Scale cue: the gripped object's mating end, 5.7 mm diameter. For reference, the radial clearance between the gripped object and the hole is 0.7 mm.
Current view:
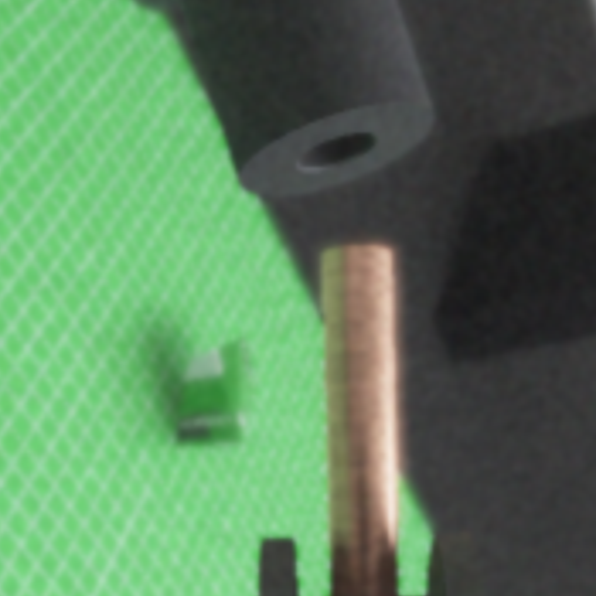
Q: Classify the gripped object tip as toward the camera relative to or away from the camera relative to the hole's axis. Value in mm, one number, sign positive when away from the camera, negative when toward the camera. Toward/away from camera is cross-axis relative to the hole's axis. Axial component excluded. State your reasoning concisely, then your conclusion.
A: Tip at (356, 254), hole at (336, 152)
Gap along the axis ≈ 11.2 mm
Pushed straight in, it lands at (314, 123)
Its miss has a component of 35.0 px toward the camera
Scale that way ≈ 4.0 px/mm
Offset = 35.0 / 4.0 = 8.8 mm
Answer: -8.8

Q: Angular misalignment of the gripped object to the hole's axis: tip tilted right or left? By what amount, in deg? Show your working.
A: Tip at (356, 254)
20 mm back along its center line: (362, 500)
If it were straight, that would be at (432, 488)
The difference has a component of 70.7 px left
At about 12.44 px/mm, that's 70.7 / 12.44 = 5.7 mm
Its tail end leans asin(5.7 / 20) = 17° that way, so its tip points right
Answer: Right, 17°

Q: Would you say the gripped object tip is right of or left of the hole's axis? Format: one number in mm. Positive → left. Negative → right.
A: 1.0
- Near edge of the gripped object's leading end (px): (353, 245)
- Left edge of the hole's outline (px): (299, 166)
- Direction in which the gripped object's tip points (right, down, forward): [-0.02, -1.00, 0.03]
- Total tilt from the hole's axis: 17°
